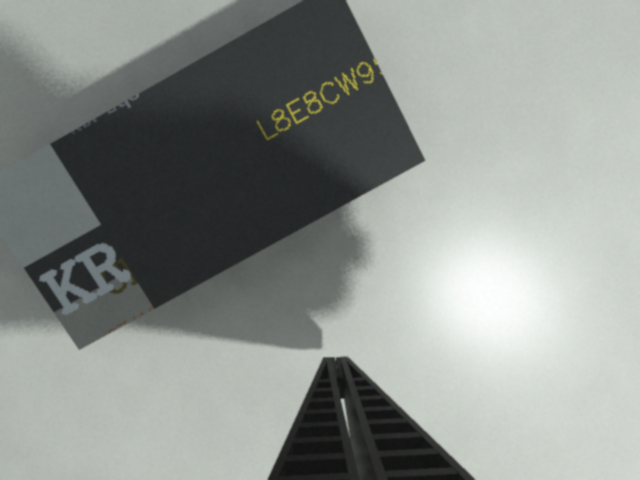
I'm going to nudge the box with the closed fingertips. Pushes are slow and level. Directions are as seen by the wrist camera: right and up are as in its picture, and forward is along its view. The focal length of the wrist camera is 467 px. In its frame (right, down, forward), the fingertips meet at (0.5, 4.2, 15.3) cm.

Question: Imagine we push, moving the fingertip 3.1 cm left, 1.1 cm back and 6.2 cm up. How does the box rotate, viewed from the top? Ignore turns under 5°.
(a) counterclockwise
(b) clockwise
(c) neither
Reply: a

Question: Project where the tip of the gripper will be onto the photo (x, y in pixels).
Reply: (236, 173)
